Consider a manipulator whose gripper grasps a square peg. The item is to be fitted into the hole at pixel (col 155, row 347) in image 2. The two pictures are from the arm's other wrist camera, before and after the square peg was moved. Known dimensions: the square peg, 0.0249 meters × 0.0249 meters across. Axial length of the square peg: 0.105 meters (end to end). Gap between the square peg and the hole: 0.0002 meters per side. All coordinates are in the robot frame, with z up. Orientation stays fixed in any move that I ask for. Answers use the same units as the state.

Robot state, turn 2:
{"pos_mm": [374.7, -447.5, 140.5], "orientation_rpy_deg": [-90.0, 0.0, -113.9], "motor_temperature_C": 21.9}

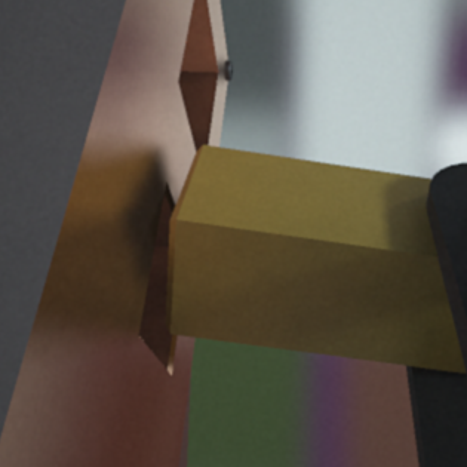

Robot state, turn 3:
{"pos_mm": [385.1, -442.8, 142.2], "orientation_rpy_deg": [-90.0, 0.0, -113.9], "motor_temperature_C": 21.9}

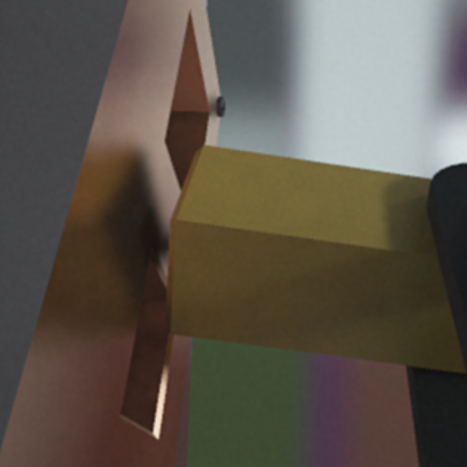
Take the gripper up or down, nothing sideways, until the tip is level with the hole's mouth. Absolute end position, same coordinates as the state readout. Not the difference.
[385.1, -442.8, 138.9]
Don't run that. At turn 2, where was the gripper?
[374.7, -447.5, 140.5]
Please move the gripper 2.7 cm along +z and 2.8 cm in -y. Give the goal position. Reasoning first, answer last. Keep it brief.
Now at [385.1, -442.8, 142.2]
Move by [0.0, -28.0, 27.0]
x: 385.1 + 0.0 = 385.1
y: -442.8 - 28.0 = -470.8
z: 142.2 + 27.0 = 169.2
Answer: [385.1, -470.8, 169.2]
